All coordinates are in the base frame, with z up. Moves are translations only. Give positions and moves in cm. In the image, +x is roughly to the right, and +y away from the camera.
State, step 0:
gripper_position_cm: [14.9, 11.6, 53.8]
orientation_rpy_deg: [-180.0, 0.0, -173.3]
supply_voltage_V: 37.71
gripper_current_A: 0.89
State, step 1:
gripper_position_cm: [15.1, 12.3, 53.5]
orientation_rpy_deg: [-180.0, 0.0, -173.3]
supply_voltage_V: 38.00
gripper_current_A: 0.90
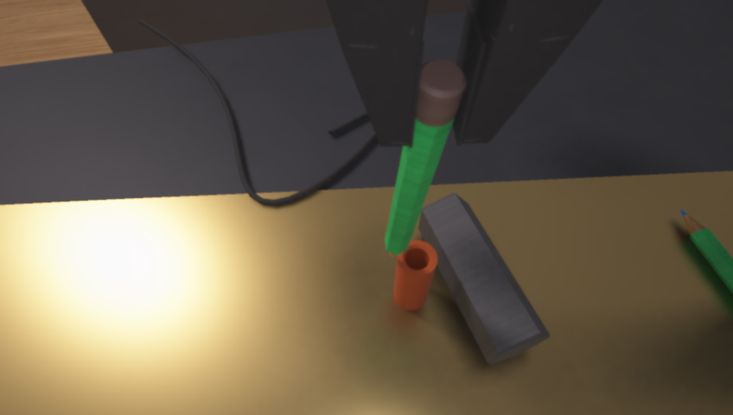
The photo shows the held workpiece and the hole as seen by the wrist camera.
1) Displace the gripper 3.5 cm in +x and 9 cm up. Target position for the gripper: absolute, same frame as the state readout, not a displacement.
[18.6, 12.3, 62.5]
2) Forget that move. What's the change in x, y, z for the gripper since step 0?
[0.2, 0.7, -0.3]
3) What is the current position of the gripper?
[15.1, 12.3, 53.5]
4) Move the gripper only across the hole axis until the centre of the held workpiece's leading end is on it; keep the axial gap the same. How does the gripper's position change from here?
[1.2, 0.1, 0.0]
